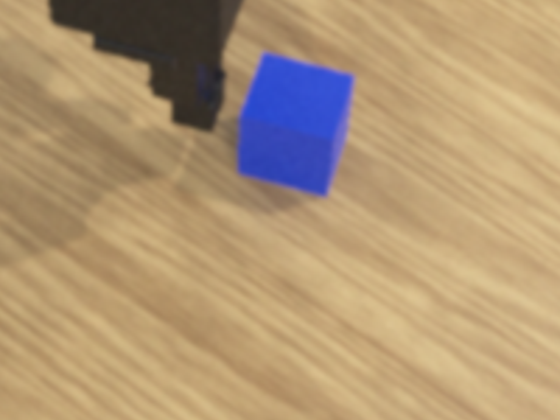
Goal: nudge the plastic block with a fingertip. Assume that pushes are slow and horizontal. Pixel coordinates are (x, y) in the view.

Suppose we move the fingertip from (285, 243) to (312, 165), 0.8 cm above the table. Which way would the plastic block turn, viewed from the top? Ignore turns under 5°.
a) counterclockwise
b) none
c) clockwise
a
